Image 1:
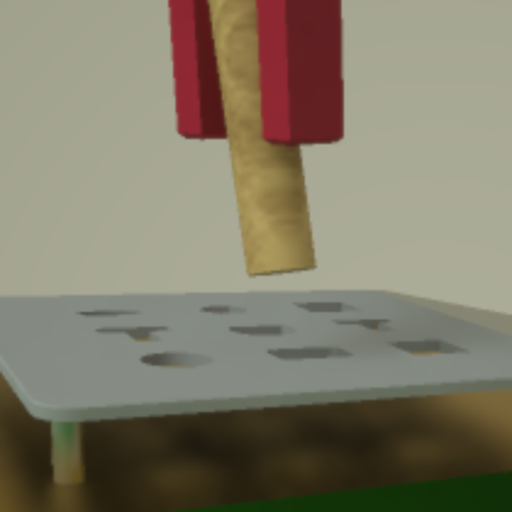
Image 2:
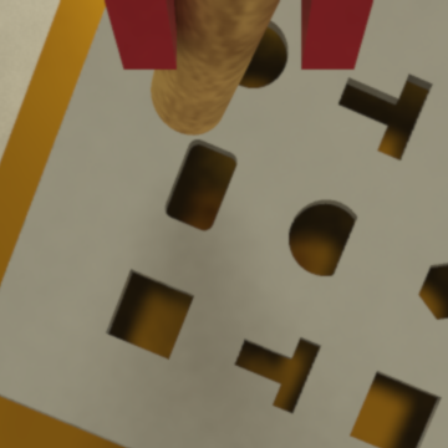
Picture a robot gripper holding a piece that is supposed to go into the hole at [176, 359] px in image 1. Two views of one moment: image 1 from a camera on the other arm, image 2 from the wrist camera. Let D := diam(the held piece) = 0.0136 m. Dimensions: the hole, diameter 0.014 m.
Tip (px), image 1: (282, 271)
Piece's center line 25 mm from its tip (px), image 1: (264, 142)
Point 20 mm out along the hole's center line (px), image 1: (175, 256)
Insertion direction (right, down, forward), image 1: [-0.06, 0.96, 0.27]
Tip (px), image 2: (189, 95)
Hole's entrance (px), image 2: (253, 52)
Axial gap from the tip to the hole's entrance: 17.6 mm
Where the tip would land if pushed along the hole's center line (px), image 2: (195, 137)
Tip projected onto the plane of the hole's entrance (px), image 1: (280, 359)
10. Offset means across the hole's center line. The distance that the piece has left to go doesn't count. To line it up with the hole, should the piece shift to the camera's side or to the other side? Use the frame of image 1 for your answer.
the camera's side
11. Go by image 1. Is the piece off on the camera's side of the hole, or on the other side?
the other side
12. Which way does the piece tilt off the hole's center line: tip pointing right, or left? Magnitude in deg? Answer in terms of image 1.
Right, 8 deg
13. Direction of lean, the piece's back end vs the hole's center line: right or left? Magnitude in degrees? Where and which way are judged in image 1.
Left, 8 deg
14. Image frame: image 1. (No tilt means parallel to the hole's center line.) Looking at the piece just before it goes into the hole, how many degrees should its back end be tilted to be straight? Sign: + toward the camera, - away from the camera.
+11°
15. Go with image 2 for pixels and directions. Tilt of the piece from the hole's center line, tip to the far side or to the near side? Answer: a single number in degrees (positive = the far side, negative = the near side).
1
